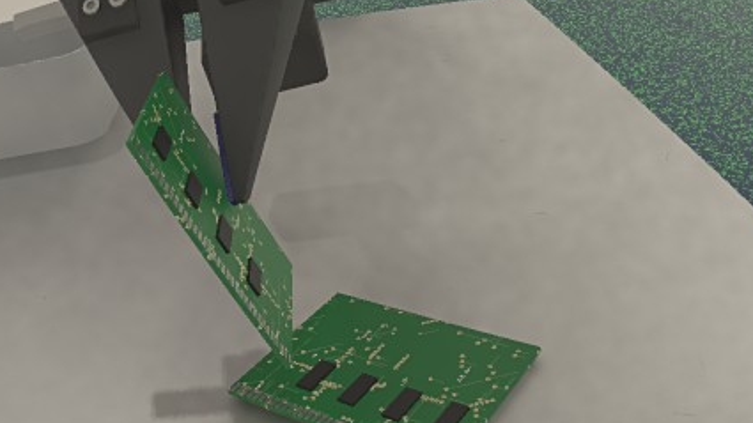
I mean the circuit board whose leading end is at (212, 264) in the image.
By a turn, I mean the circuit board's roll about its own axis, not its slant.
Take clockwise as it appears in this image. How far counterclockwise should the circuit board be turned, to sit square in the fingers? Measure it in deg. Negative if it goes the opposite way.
-16

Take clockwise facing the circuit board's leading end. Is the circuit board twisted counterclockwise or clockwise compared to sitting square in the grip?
Counterclockwise
